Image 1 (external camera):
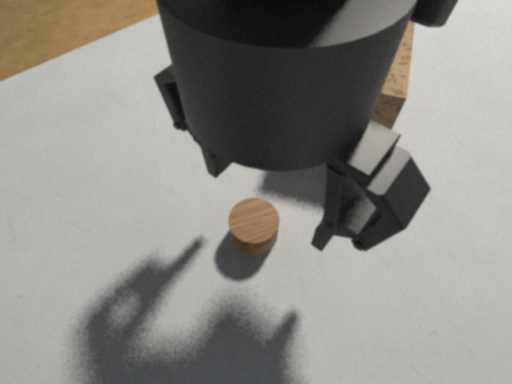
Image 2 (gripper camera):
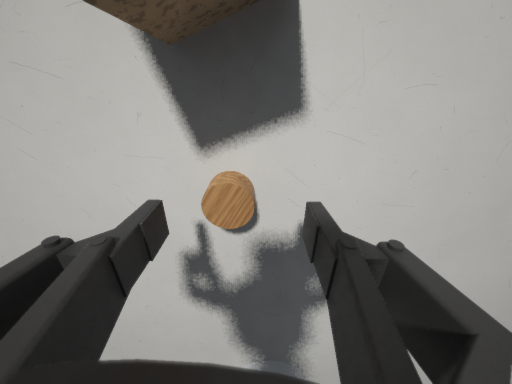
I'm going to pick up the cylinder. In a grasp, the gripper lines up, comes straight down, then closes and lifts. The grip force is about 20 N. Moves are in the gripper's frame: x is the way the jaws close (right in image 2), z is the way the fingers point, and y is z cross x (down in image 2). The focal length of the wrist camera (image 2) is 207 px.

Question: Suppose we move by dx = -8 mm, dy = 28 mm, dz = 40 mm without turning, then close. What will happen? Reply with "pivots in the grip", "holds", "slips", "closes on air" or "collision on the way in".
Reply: slips
